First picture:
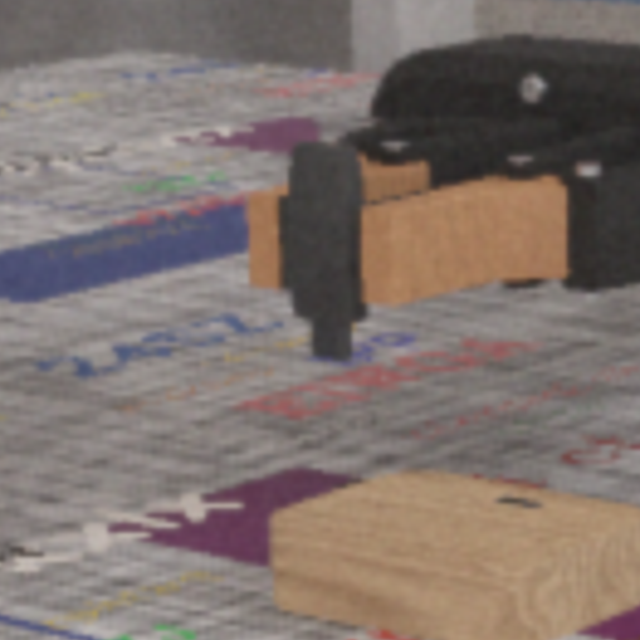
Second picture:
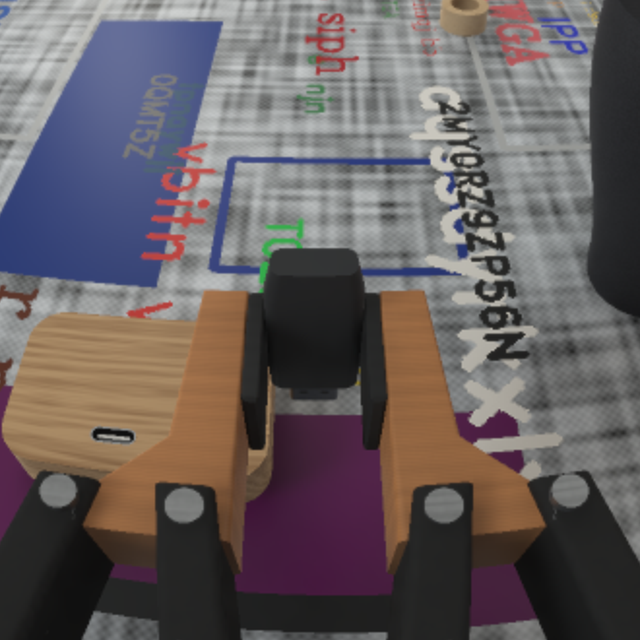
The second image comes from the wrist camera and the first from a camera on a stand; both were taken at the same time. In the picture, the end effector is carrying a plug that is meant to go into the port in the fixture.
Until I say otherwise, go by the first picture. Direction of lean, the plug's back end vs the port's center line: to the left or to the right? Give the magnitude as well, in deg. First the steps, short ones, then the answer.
Lower end at (331, 358)
30 mm back along its center line: (326, 184)
If it were straight, that would be at (326, 184)
The difference has a component of 0.0 px to the left
At about 6.05 px/mm, that's 0.0 / 6.05 = 0.0 mm
Its back end leans asin(0.0 / 30) = 0° that way
Answer: 0°
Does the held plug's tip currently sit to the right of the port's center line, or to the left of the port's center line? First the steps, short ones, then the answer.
Lower end at (331, 358), port at (519, 502)
Gap along the axis ≈ 19.7 mm
Pushed straight in, it lands at (335, 471)
Its miss has a component of 182.7 px to the left
Scale that way ≈ 6.05 px/mm
Offset = 182.7 / 6.05 = 30.2 mm
Answer: left
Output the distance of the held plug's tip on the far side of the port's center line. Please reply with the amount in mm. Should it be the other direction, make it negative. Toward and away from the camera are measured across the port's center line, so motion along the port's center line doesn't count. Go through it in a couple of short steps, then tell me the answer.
The first picture: lower end at (331, 358), port at (519, 502)
The second picture: lower end at (314, 395), port at (113, 435)
Let g be the gap along the axis, d the offset away from the first picture's camera, and s the offset to the right in the first picture
s ≈ -30.2 mm
In the first picture it looks 25.7 mm out along the axis: 0.96 g + 0.27 d + 0.01 s = 25.7
In the second picture it looks -8.4 mm out along the axis: 0.49 g - 0.86 d - 0.13 s = -8.4
Solving: g = 19.9 mm, d = 25.7 mm
Answer: +25.7
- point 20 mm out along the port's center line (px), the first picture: (516, 384)
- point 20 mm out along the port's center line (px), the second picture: (89, 386)
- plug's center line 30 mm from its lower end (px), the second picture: (314, 292)
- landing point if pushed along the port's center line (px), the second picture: (314, 443)
